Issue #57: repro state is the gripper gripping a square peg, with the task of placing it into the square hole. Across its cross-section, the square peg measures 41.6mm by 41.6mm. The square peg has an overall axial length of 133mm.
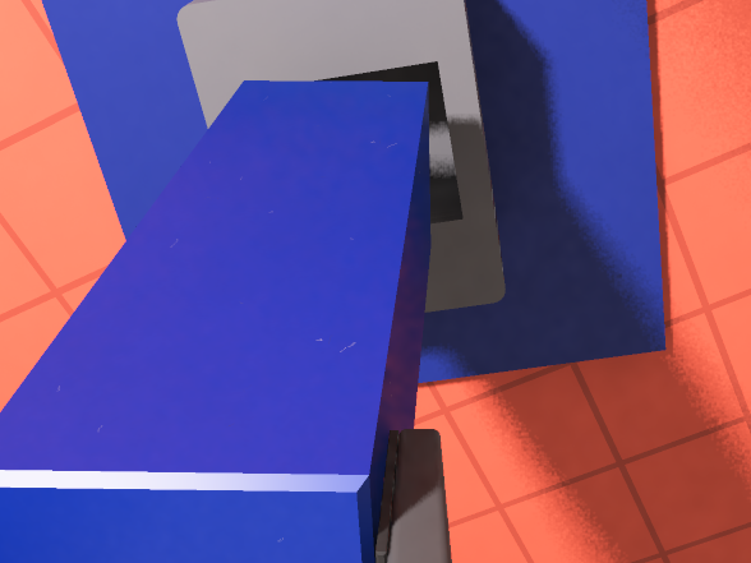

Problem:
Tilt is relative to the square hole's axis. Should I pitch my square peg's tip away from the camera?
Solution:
Yes.
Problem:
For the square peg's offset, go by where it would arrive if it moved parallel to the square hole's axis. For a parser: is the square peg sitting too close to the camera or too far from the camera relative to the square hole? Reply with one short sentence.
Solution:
It is too close to the camera.
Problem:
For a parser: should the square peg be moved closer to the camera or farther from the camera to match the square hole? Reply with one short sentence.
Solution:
It should be moved farther from the camera.
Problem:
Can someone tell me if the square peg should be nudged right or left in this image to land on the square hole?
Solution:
It should be nudged right.
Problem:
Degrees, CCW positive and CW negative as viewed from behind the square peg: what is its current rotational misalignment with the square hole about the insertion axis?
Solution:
-9°
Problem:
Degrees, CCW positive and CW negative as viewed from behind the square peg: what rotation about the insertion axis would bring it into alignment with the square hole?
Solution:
9°
